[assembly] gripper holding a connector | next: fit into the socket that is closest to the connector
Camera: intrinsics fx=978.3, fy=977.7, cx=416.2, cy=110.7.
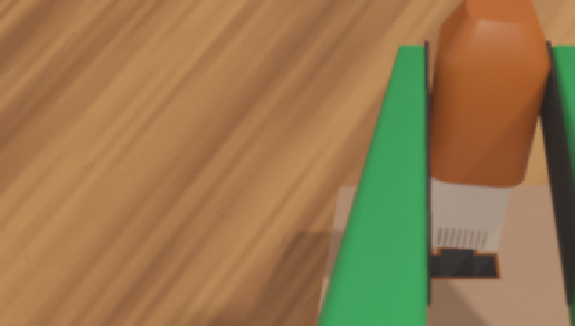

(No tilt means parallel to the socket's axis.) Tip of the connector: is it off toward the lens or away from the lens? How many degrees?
Away from the lens, 14°
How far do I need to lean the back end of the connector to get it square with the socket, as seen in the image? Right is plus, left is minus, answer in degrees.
-7°
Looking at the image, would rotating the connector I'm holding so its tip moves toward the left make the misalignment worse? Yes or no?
Yes
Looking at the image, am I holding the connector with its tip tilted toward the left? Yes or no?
Yes
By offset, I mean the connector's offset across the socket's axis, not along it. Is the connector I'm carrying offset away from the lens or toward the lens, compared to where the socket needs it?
It's offset toward the lens.
